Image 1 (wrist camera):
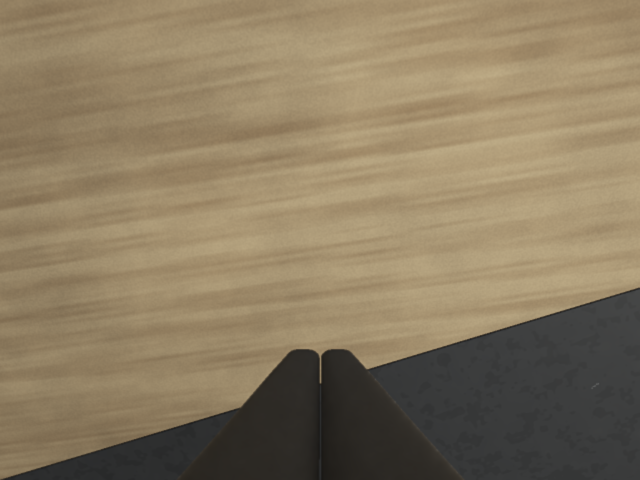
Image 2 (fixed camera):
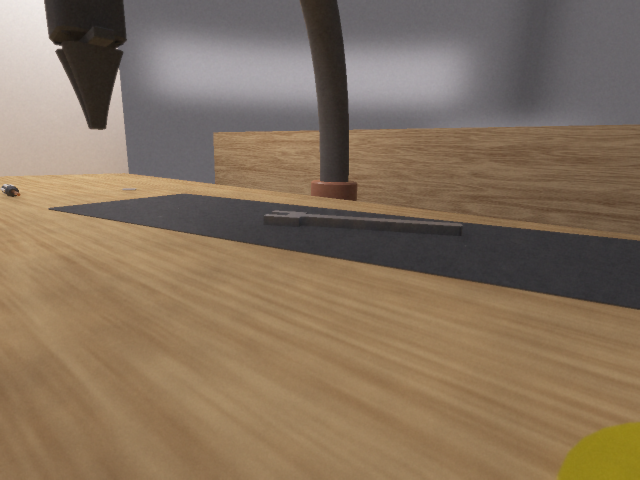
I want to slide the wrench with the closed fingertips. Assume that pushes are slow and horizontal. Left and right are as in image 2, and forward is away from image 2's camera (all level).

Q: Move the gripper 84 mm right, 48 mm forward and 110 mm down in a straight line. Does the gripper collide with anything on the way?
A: Yes
